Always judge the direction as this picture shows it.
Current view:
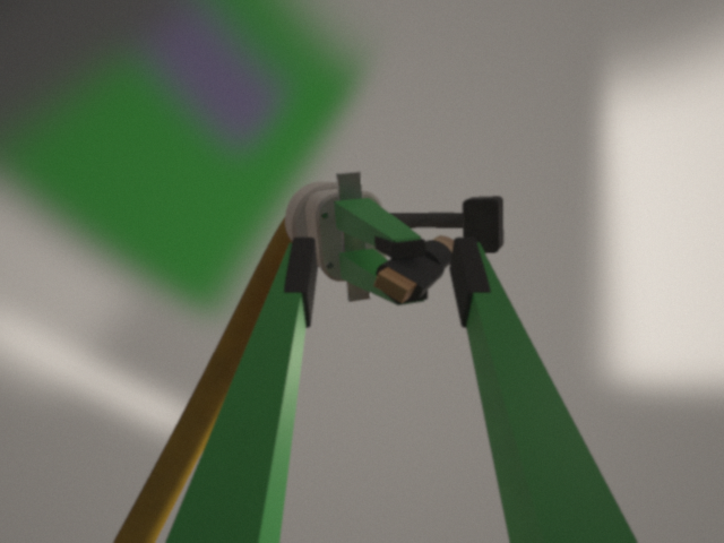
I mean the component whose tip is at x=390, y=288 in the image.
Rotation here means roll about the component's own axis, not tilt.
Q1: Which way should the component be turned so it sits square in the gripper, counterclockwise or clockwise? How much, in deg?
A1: 28.7 degrees counterclockwise

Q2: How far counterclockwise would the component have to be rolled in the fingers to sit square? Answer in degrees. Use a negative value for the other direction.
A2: 28.7
